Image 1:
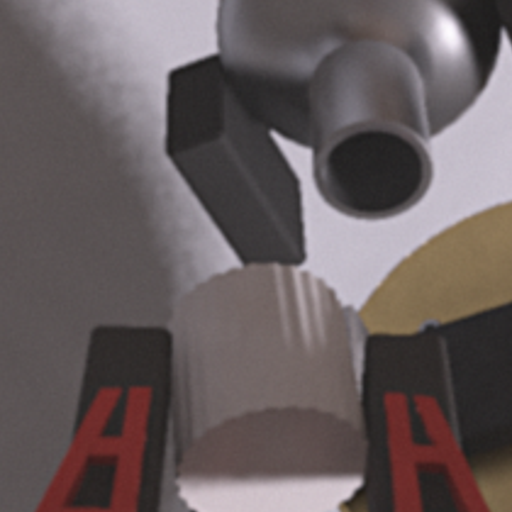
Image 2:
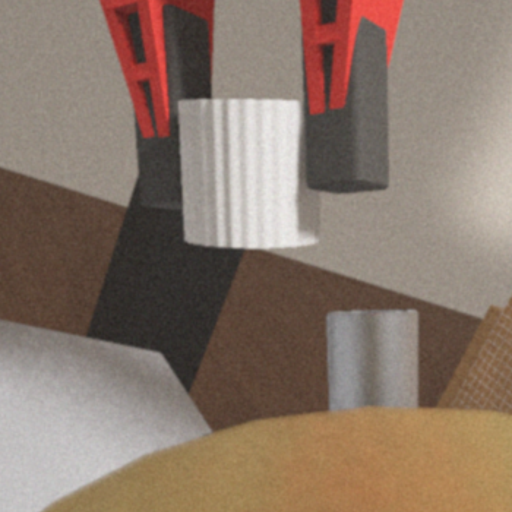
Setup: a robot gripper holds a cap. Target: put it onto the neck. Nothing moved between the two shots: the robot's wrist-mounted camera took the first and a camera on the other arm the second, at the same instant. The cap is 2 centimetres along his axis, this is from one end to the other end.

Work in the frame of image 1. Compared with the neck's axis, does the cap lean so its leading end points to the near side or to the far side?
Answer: Near side

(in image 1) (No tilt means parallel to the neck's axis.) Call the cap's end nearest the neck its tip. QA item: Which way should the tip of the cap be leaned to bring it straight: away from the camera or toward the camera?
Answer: The tip should be leaned 8° away from the camera.

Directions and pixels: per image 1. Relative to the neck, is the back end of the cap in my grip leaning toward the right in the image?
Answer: Yes

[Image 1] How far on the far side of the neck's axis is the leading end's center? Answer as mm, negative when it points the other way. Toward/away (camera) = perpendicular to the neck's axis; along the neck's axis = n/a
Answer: 13

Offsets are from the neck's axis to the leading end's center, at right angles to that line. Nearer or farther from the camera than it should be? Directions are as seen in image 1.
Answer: farther

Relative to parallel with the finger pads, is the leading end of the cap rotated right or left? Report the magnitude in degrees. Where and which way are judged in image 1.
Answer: Left, 7°
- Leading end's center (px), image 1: (256, 325)
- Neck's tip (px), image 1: (373, 172)
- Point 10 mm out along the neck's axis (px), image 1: (378, 223)
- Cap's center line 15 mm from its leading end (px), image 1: (269, 431)
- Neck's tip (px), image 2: (371, 311)
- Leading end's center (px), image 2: (252, 239)
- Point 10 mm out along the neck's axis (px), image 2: (370, 250)
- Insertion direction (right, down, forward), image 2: [0.03, 0.98, 0.20]
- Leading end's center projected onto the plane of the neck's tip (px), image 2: (256, 316)
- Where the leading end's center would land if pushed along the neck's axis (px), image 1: (258, 260)

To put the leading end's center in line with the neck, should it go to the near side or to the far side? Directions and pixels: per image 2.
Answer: Far side

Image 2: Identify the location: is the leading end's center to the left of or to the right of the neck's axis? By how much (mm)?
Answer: Left, 19 mm

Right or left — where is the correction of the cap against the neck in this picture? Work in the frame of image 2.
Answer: Right
